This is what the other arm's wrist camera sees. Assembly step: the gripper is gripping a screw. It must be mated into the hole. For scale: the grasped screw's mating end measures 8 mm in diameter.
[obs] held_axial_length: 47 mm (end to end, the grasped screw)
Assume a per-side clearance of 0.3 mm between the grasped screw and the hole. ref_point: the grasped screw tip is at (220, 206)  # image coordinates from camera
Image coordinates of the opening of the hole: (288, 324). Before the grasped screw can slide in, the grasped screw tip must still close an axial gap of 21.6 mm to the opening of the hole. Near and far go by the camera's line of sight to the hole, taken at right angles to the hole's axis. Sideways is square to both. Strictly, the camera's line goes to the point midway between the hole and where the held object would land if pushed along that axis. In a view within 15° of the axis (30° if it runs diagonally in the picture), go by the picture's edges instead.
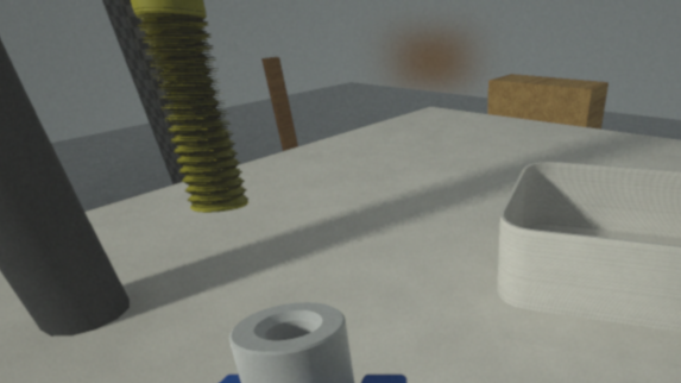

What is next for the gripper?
Move the screw 6 mm right and 2 mm away from the camera. Then guide it straight in.
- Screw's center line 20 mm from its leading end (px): (179, 46)
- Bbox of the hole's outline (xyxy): [262, 313, 314, 336]
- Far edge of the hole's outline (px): (285, 314)
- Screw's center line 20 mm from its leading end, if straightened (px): (179, 46)
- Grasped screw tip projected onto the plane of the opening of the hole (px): (253, 336)
